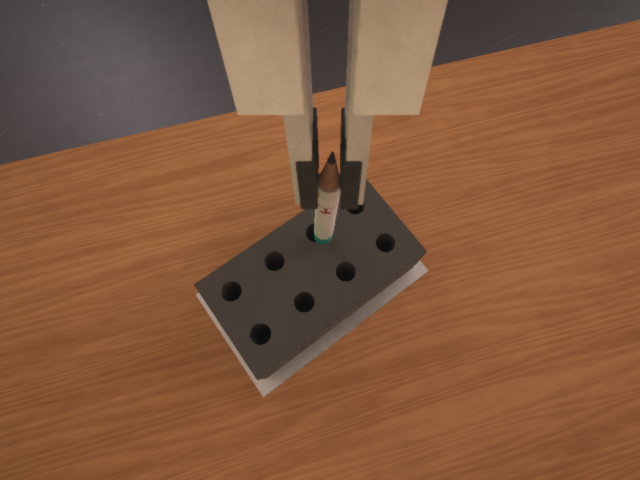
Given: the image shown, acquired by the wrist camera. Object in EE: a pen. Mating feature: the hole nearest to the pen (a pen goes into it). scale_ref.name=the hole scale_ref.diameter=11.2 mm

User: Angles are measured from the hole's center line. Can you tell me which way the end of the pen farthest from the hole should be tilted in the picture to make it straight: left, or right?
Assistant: Left
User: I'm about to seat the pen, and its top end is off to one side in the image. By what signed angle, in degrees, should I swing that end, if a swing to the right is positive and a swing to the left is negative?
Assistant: -2°
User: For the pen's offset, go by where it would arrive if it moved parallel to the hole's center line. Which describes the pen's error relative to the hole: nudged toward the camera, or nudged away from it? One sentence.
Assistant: It's nudged toward the camera.
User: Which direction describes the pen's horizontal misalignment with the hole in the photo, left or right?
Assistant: Right
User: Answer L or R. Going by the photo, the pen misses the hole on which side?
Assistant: R
